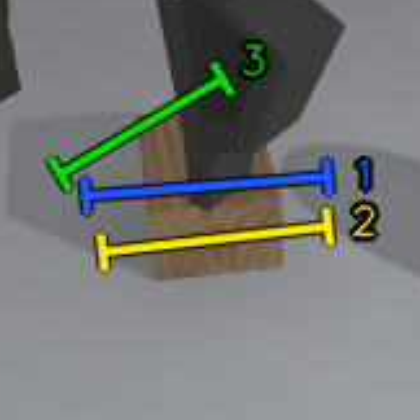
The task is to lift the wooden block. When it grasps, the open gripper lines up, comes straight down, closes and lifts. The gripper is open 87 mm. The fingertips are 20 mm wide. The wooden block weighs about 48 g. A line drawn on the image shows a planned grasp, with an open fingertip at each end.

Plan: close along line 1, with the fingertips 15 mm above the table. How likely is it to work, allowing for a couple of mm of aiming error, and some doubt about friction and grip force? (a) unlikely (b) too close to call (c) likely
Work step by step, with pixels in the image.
Open fingertips: [85, 196] and [328, 176]
Way in: clear.
The fingers overlap it by 14 mm from their tips.
Width at the pads: 44 mm
Once gripped, the pads press on it head-on.
Weight: about 48 g
Center of mass: [207, 188], 0 mm horizontally from the middle of where it's gripped
The pads can hold that.
Answer: c
